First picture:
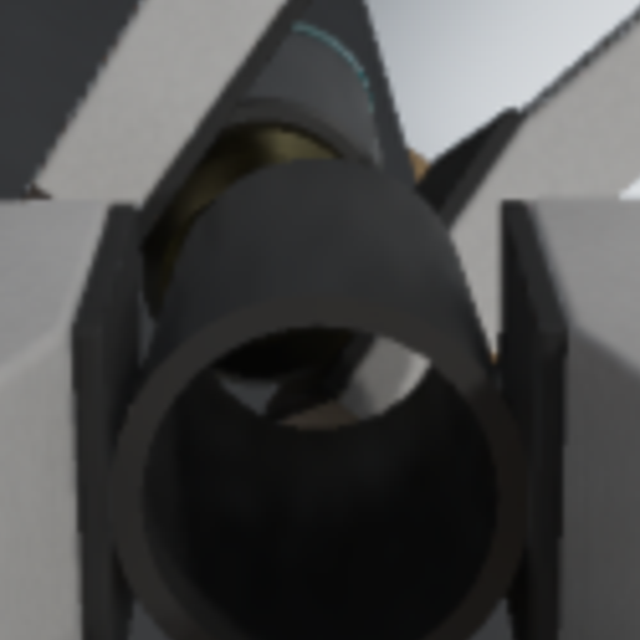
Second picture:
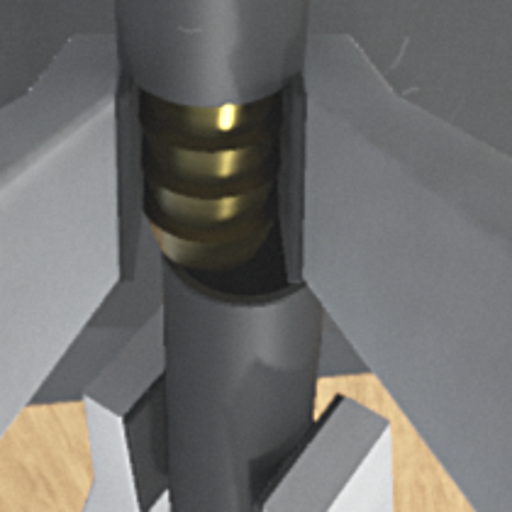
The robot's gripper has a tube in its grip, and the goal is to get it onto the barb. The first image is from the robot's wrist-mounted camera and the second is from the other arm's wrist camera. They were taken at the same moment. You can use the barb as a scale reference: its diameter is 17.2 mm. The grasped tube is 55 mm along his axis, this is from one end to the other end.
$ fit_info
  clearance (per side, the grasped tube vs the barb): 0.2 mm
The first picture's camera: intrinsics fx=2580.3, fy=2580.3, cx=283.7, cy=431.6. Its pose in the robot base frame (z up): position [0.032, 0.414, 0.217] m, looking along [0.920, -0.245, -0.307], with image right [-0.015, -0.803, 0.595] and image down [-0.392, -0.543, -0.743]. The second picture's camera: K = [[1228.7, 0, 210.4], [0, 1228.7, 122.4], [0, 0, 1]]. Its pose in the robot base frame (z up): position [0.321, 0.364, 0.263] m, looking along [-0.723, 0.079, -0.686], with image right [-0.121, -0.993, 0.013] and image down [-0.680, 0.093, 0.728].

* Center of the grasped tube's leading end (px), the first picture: (318, 305)
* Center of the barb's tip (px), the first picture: (256, 285)
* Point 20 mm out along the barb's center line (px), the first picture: (248, 339)
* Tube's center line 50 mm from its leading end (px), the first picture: (319, 479)
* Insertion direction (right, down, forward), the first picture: [0.01, -0.23, 0.97]
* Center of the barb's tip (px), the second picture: (210, 231)
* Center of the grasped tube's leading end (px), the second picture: (245, 242)
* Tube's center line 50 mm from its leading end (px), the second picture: (237, 480)
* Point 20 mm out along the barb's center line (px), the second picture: (209, 338)
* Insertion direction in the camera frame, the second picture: [0.00, -0.77, -0.64]
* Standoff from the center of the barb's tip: 0.4 mm
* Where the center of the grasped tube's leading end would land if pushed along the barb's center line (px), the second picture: (245, 240)
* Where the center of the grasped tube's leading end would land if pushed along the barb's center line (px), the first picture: (318, 304)
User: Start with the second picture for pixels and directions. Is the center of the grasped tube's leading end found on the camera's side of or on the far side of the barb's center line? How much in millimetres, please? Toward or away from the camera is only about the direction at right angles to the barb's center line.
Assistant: Camera's side, 1.4 mm
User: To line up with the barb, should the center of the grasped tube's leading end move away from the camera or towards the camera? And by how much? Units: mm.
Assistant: Away, 1.4 mm
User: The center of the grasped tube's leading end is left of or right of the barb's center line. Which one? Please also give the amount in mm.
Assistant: Right, 4.4 mm
